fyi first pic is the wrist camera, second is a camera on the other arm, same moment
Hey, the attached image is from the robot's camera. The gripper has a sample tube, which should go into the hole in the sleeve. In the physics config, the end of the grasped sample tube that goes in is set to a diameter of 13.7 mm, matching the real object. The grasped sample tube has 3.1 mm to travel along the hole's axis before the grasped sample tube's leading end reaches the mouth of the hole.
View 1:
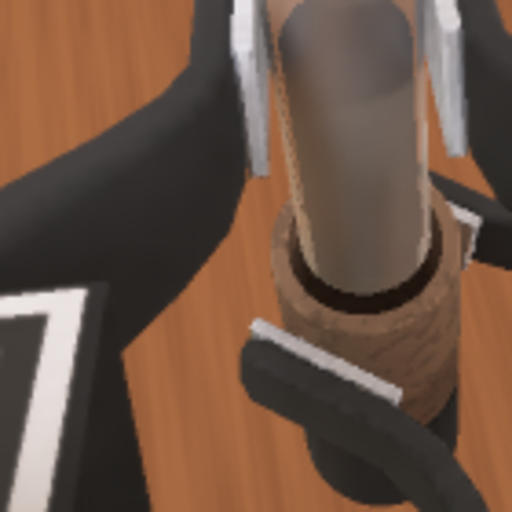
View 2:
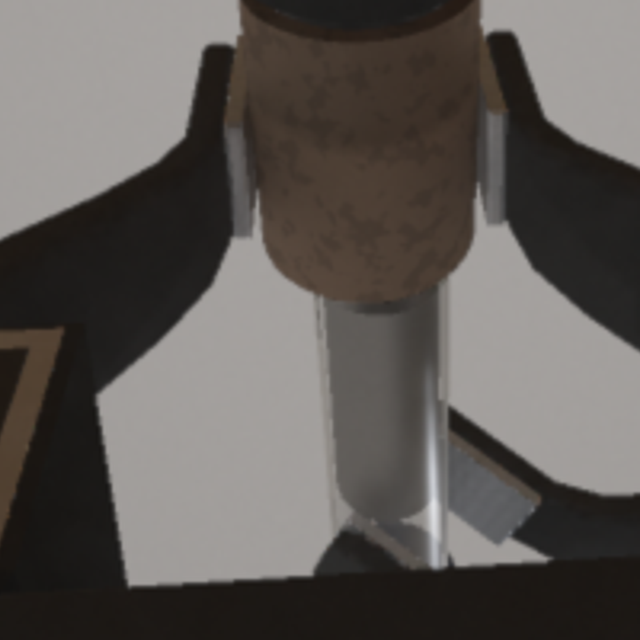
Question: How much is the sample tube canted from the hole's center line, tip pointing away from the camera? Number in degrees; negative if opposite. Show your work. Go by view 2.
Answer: Tip at (380, 255)
30 mm back along its center line: (386, 452)
If it were straight, that would be at (386, 454)
The difference has a component of 1.6 px away from the camera
At about 7.7 px/mm, that's 1.6 / 7.7 = 0.2 mm
Its tail end leans asin(0.2 / 30) = 0° that way
So: 0

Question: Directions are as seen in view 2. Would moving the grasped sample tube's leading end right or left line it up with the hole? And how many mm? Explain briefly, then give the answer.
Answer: Tip at (380, 255), hole at (368, 226)
Gap along the axis ≈ 3.1 mm
Pushed straight in, it lands at (379, 231)
Its miss has a component of 10.7 px right
Scale that way ≈ 10.37 px/mm
Offset = 10.7 / 10.37 = 1.0 mm
So: 1.0 mm left

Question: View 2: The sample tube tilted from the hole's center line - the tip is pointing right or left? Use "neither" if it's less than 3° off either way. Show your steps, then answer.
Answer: Tip at (380, 255)
30 mm back along its center line: (386, 452)
If it were straight, that would be at (386, 454)
The difference has a component of 0.7 px right
At about 8.99 px/mm, that's 0.7 / 8.99 = 0.1 mm
Its tail end leans asin(0.1 / 30) = 0° that way
So: neither

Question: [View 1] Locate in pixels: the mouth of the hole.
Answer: (365, 242)

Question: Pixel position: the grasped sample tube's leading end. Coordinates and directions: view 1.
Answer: (365, 237)

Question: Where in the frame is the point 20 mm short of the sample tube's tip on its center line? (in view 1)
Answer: (354, 130)

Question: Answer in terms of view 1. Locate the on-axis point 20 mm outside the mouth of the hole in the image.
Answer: (355, 138)

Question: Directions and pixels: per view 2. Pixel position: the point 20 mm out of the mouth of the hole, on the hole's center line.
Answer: (373, 368)

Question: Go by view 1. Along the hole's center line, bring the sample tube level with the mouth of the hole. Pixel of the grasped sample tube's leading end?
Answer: (367, 252)

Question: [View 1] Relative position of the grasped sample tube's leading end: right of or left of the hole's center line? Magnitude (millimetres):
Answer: 0.1 mm right
